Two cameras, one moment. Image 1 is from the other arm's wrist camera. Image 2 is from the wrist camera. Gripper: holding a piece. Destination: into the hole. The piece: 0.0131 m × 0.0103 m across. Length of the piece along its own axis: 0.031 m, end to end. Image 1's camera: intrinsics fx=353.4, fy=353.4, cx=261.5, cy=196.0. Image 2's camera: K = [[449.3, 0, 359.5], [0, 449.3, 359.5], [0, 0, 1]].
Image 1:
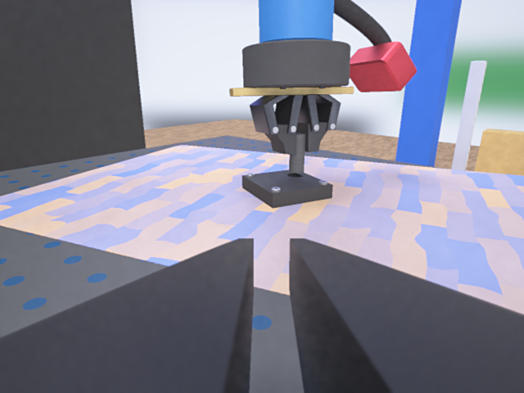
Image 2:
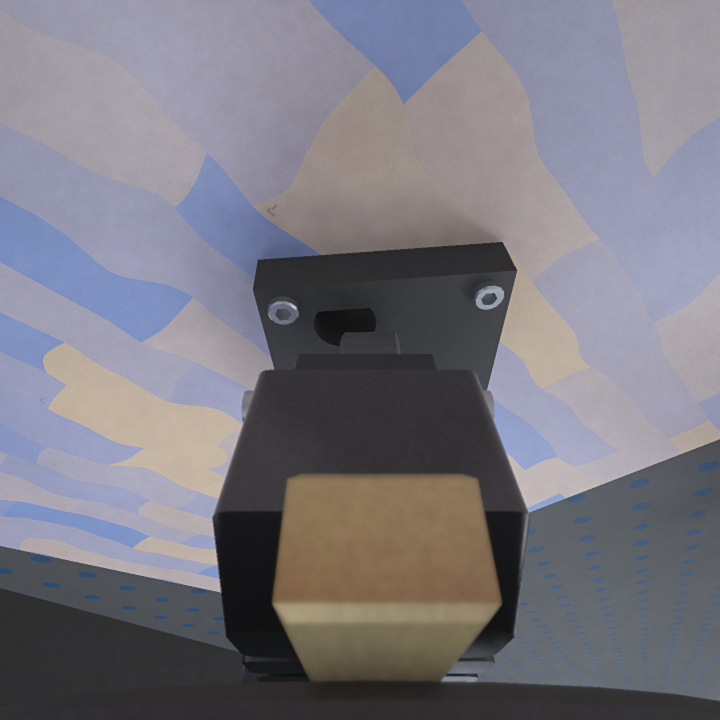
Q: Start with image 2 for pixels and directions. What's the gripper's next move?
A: Turn the piece 3° counterclockwise, as seen from its tail end. Shift the piece 5 mm left and 2 mm towards the camera. Then guide it straight in.
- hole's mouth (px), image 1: (295, 175)
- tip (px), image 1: (296, 171)
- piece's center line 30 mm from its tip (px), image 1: (298, 134)
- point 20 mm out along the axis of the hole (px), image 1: (296, 151)
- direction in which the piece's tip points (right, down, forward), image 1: [-0.01, 0.96, 0.29]
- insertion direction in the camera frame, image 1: [-0.01, 0.95, 0.32]
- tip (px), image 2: (369, 344)
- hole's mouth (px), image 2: (345, 324)
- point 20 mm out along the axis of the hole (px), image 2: (349, 393)
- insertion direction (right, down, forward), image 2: [-0.06, -0.72, 0.69]
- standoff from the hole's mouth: 5 mm
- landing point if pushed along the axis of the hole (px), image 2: (367, 329)
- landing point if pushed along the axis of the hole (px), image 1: (296, 176)
